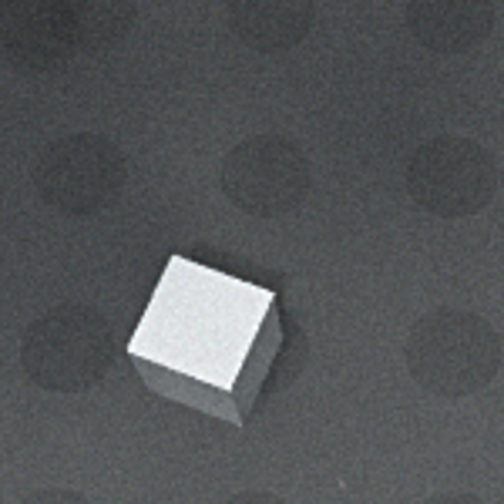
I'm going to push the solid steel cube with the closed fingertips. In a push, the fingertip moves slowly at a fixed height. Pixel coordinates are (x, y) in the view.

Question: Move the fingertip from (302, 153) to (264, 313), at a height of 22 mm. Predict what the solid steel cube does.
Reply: It slides, and turns clockwise by about 15° (seen from above).
